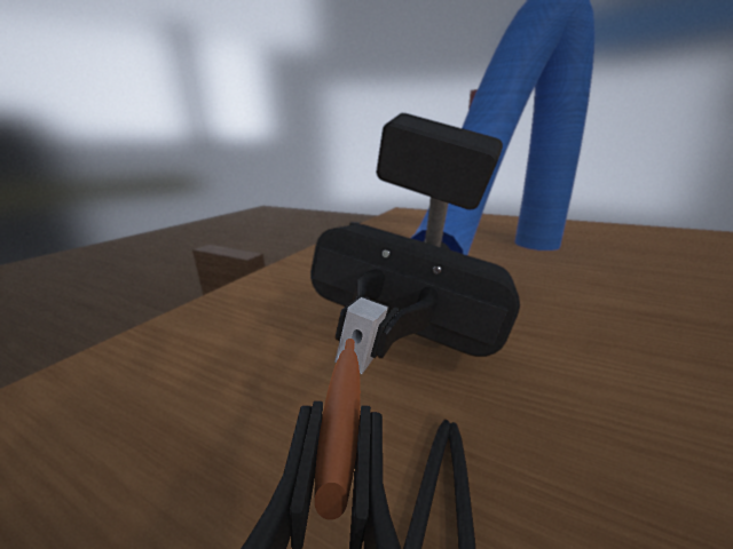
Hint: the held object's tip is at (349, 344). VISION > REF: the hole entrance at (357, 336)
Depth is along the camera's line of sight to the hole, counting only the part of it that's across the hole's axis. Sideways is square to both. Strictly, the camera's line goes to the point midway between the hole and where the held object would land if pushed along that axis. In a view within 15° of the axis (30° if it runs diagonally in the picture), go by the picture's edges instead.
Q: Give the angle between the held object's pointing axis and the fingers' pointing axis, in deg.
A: 9°
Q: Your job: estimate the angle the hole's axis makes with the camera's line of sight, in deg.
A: 33°
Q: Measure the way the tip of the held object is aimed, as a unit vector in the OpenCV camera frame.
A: [0.02, -0.33, 0.94]
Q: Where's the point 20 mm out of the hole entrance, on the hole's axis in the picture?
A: (335, 359)
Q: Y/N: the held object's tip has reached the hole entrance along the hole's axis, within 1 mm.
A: no
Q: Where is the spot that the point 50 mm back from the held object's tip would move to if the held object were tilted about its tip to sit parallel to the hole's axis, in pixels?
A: (266, 431)
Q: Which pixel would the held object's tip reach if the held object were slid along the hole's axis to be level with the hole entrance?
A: (357, 336)
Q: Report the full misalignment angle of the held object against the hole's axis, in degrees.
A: 21°
